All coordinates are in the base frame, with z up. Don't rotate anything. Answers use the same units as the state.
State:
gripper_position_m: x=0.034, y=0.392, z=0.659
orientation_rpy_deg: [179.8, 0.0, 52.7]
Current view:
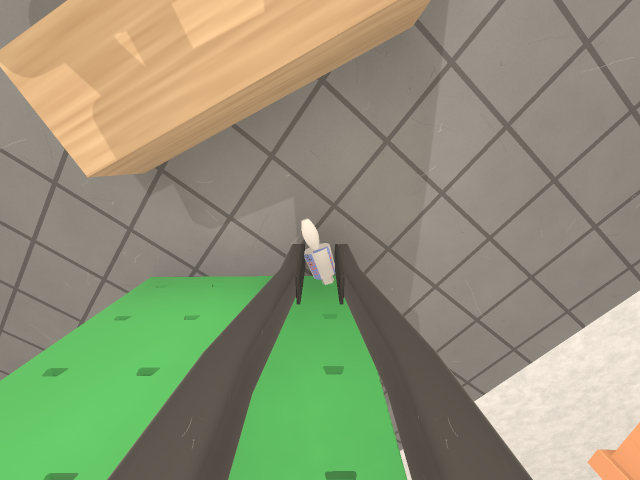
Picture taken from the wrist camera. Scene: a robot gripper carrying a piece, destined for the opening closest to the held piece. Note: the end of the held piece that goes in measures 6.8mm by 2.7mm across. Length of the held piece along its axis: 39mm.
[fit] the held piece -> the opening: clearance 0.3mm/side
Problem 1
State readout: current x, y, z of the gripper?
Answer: x=0.034, y=0.392, z=0.659
